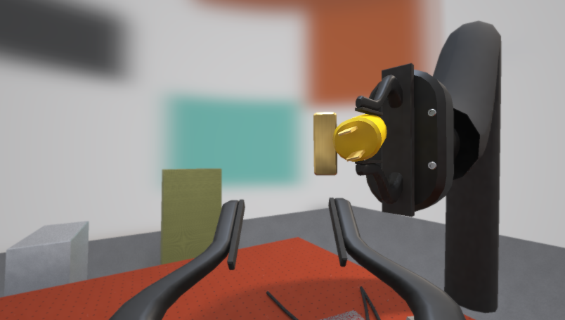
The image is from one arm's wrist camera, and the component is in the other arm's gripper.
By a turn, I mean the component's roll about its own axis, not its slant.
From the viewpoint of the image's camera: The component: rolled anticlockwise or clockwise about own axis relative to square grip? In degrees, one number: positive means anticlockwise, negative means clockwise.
+15
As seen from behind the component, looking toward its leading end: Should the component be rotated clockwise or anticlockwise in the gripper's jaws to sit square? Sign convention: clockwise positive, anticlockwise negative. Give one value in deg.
-15
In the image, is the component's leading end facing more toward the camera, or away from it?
toward
